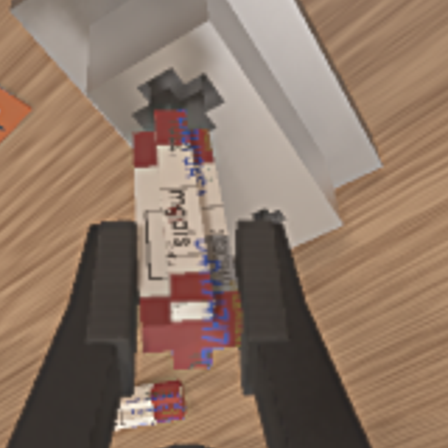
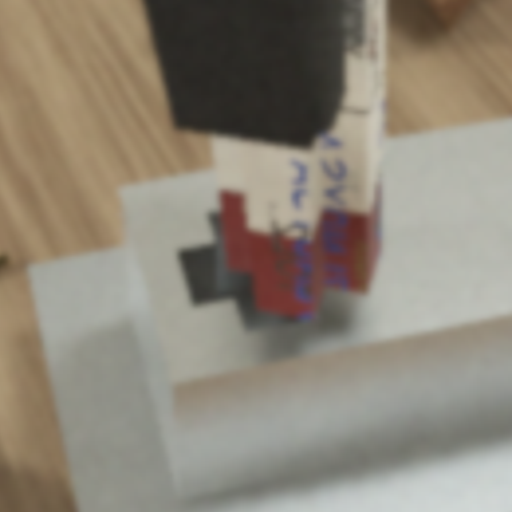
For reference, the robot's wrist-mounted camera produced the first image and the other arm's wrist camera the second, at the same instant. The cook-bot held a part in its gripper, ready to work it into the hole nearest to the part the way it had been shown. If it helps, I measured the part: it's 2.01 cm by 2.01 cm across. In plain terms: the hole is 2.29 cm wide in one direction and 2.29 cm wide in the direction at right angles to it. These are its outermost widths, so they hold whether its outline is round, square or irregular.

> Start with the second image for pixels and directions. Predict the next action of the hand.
Swing the part's rear end 5 degrees right and 3 degrees closer to the camera, pivoting on its leading end. Twist it 32 degrees counterclockwise, as seen from its rear end. Shift the part 6.2 mm left and 3.8 mm farther from the camera. Then slide it straight in.

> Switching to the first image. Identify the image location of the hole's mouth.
[178, 108]

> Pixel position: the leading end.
[170, 143]

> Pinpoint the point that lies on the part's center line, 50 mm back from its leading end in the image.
[185, 273]

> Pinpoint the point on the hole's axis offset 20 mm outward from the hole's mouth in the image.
[182, 157]

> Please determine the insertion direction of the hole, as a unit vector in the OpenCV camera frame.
[-0.07, -0.76, 0.64]

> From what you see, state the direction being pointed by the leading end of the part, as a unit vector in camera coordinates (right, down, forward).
[-0.09, -0.70, 0.71]

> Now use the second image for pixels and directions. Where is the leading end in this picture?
[304, 260]

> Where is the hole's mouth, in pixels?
[260, 263]

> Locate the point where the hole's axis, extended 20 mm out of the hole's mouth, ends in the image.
[264, 168]

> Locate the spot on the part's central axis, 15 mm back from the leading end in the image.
[300, 183]

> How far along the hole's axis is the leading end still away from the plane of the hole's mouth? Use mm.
5.9 mm

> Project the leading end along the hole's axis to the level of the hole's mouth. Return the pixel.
[302, 286]

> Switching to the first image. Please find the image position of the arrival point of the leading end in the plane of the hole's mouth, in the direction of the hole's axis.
[169, 129]

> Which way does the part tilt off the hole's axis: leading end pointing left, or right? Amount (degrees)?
left, 2 degrees

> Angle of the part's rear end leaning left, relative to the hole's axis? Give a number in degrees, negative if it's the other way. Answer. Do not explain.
-2
